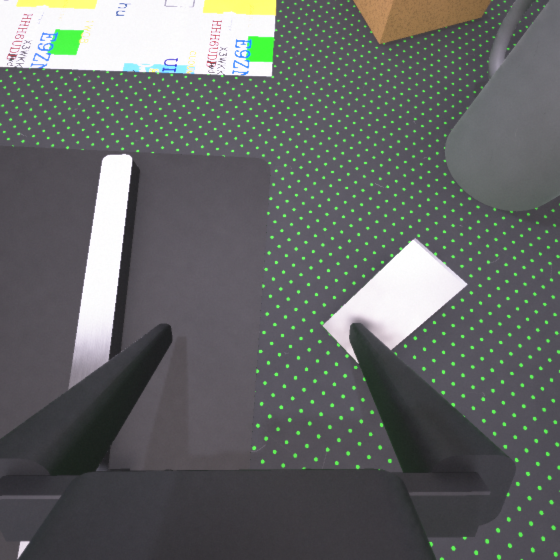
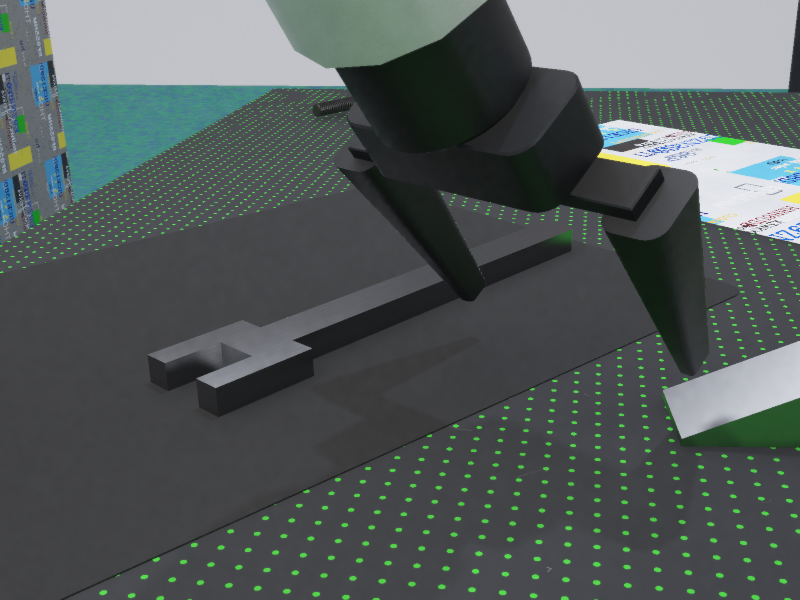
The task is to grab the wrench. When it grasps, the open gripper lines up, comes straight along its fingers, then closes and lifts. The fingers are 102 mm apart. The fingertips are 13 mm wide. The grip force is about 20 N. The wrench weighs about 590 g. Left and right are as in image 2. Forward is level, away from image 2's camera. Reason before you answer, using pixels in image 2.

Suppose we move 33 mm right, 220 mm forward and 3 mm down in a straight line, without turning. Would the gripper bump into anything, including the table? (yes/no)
Path of the gripper's tip: (574, 323) to (571, 186)
Height above the table: 22 mm to 19 mm
Nothing is in the way.
Answer: no
